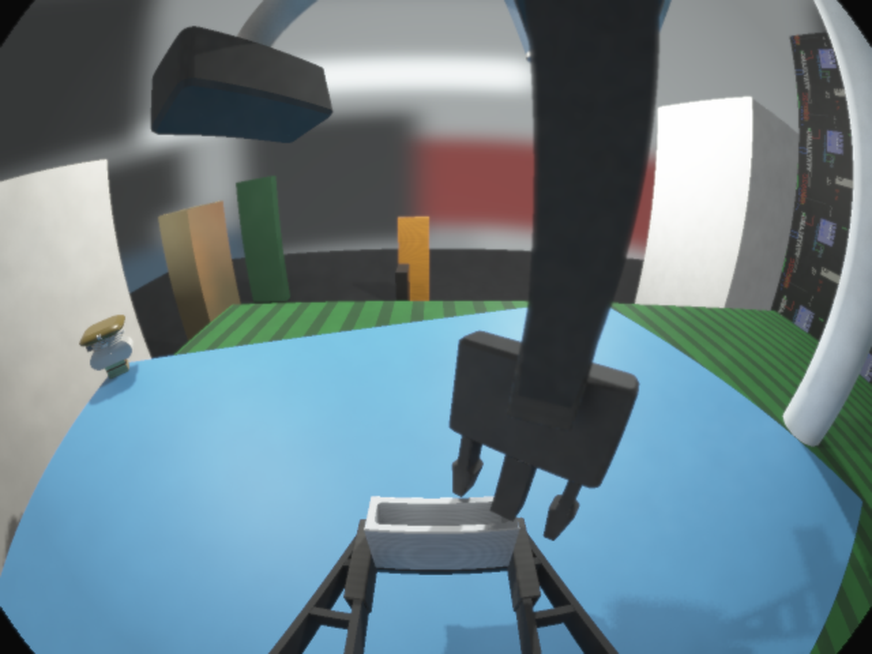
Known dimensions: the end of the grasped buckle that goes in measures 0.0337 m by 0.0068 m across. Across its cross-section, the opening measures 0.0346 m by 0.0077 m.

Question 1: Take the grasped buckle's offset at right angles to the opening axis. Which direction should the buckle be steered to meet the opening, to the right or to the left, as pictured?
It should be steered to the left.

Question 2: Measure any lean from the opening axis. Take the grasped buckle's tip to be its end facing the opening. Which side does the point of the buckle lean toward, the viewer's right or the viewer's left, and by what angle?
The viewer's left, 5°

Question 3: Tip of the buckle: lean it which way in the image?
Right

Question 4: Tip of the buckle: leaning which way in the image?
Left

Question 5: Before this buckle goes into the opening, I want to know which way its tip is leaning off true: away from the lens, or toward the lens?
Toward the lens

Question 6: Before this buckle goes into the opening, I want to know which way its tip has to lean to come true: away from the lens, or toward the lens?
Away from the lens

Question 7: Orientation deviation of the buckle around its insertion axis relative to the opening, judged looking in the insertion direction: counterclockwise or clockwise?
clockwise

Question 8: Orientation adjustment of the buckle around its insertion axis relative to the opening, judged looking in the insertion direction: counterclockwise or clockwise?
counterclockwise

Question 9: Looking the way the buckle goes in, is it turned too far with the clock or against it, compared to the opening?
With it

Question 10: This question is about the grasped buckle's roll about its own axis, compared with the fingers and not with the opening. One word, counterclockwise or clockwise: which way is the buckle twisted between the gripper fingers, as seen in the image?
clockwise

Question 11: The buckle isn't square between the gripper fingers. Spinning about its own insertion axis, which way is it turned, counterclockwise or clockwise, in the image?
clockwise
